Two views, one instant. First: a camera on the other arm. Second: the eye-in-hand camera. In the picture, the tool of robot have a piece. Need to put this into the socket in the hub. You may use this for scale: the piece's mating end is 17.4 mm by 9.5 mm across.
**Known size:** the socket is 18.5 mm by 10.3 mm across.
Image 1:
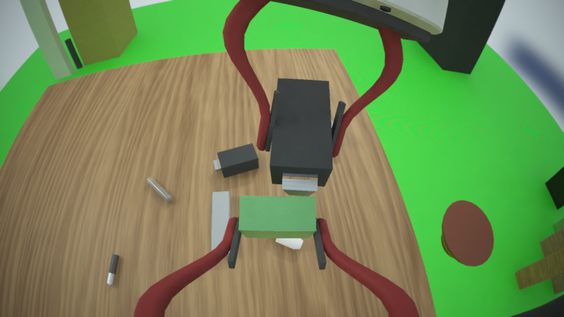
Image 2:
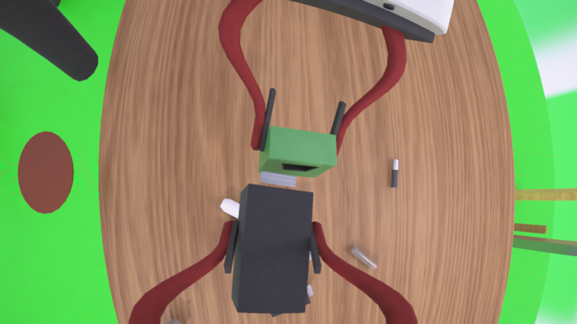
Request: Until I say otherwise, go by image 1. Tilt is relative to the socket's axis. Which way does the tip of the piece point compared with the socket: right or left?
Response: Left
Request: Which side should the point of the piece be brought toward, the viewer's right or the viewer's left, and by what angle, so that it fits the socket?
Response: The viewer's right, 3°
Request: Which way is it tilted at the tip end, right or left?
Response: left
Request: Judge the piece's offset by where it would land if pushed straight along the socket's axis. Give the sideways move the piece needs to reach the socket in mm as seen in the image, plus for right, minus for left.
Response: -11.2 mm
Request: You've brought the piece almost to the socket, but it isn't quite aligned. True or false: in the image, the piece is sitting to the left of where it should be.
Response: False
